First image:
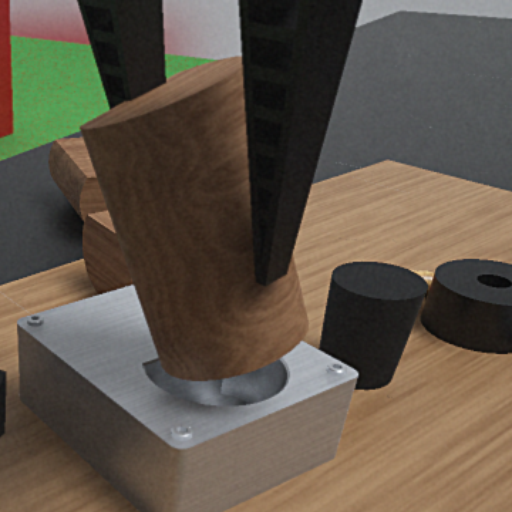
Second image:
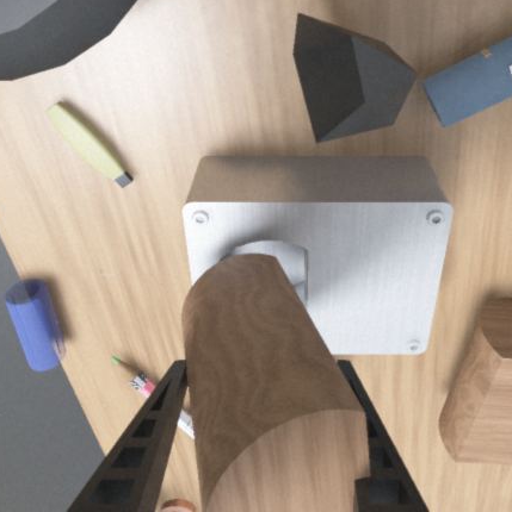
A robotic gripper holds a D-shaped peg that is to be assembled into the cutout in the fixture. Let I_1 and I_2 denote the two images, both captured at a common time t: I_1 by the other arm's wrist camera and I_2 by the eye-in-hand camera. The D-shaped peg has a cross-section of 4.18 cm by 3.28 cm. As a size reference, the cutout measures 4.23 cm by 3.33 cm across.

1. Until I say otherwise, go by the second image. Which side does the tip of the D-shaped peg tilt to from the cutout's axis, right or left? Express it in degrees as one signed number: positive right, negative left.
-14.4
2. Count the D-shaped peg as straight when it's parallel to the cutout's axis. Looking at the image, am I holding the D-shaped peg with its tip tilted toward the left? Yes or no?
Yes
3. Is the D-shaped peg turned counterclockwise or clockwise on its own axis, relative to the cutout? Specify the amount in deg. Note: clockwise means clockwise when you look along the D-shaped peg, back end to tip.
Counterclockwise, 4.4°
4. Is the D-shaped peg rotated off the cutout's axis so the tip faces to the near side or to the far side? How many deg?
Far side, 16.4°
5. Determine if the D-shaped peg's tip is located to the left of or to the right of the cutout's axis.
Left
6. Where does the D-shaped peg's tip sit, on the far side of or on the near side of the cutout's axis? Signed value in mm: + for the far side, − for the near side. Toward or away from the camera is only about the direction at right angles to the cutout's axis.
-2
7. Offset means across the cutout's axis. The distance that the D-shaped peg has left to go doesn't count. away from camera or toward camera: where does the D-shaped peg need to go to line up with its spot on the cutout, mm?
away from camera, 2 mm
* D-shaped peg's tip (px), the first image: (232, 340)
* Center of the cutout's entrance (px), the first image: (215, 365)
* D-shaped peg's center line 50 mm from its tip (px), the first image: (182, 169)
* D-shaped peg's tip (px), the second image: (247, 312)
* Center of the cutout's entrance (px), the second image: (271, 289)
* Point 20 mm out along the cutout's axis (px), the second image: (268, 335)
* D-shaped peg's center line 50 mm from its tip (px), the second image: (287, 429)
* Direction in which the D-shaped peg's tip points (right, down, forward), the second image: [-0.27, -0.23, 0.93]
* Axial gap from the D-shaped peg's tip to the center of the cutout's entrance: 13 mm
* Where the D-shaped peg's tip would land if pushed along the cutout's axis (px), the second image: (250, 284)
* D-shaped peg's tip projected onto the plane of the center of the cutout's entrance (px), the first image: (226, 378)
